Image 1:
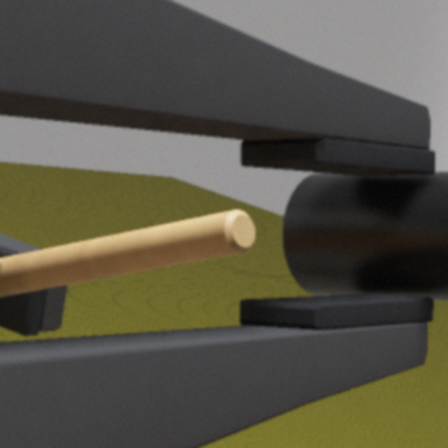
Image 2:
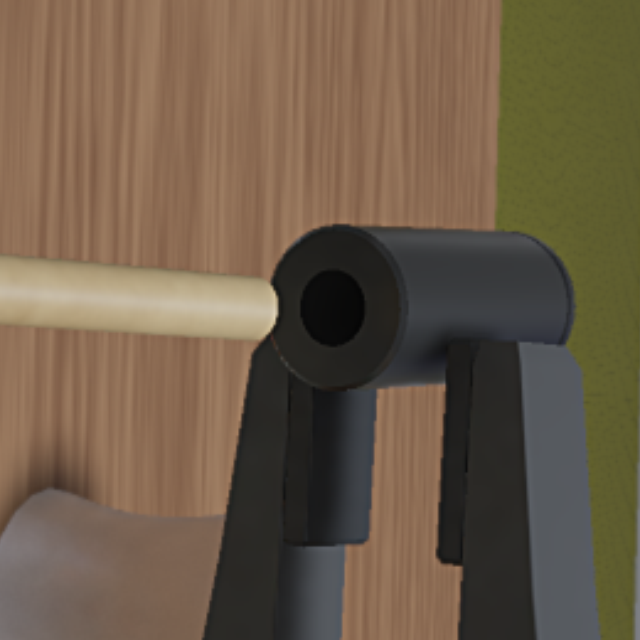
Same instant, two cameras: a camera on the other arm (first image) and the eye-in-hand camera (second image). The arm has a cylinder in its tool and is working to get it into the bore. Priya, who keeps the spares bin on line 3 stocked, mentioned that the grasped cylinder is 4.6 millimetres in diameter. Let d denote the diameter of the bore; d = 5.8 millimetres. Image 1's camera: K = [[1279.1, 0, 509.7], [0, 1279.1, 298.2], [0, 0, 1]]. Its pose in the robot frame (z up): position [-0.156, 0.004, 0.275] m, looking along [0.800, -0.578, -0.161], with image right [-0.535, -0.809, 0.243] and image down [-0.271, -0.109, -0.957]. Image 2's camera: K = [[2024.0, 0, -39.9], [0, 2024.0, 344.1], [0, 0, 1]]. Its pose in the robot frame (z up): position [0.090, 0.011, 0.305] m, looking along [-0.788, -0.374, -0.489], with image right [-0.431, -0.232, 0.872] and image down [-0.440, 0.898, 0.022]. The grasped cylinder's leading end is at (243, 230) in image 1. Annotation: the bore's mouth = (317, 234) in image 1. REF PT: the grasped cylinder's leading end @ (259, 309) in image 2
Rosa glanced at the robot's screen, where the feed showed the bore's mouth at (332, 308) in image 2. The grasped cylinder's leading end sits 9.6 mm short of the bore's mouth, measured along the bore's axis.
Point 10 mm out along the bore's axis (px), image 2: (252, 309)
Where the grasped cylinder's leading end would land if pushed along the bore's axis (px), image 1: (317, 231)
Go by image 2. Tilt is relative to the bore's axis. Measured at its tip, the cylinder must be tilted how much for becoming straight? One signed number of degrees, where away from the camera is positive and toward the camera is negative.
+9°
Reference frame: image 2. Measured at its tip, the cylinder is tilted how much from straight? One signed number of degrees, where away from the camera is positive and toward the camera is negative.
-9°
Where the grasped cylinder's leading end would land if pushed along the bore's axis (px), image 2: (335, 308)
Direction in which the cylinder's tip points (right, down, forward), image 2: [0.80, 0.04, 0.60]
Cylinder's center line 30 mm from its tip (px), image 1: (55, 267)
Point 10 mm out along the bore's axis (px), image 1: (240, 233)
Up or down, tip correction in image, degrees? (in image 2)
Up 4°
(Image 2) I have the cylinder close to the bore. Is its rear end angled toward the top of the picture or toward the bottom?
Top
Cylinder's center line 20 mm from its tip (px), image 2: (41, 292)
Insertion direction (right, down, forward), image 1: [0.88, 0.04, -0.47]
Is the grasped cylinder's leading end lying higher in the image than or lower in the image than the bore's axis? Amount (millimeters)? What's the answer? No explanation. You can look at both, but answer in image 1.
Higher, 0.3 mm
